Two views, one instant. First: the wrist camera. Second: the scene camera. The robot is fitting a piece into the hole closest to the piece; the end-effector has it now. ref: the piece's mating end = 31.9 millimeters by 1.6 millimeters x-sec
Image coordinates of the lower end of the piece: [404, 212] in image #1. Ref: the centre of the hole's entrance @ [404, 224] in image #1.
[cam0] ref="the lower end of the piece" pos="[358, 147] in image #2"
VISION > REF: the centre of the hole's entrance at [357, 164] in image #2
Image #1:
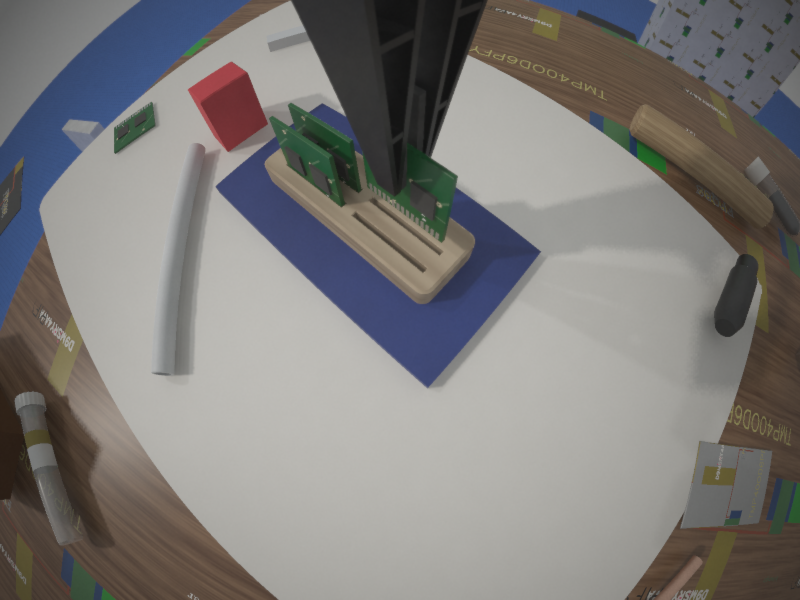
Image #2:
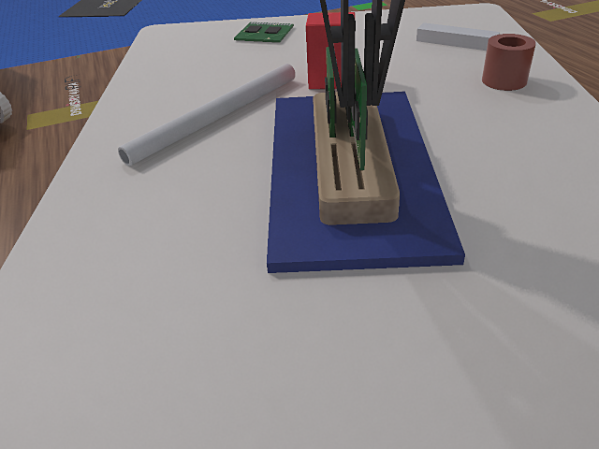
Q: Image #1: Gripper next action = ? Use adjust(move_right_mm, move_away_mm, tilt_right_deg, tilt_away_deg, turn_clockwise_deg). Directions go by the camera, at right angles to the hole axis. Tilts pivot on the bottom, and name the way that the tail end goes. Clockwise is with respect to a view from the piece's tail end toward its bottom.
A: adjust(0.2, -0.1, 0, 0, 0)
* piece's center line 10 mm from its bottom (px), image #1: [404, 194]
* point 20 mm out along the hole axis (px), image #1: [405, 189]
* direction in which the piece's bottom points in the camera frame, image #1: [0.01, 0.33, 0.95]
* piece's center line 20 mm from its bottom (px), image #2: [359, 97]
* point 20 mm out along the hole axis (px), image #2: [358, 116]
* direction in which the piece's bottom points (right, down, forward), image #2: [0.05, 0.79, 0.62]
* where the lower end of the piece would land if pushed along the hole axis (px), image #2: [357, 164]
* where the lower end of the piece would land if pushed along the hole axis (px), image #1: [404, 224]

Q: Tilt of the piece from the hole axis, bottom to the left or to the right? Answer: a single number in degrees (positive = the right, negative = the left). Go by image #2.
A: -0.1

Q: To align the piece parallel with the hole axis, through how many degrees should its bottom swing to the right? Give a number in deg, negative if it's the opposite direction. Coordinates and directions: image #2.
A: 0.1
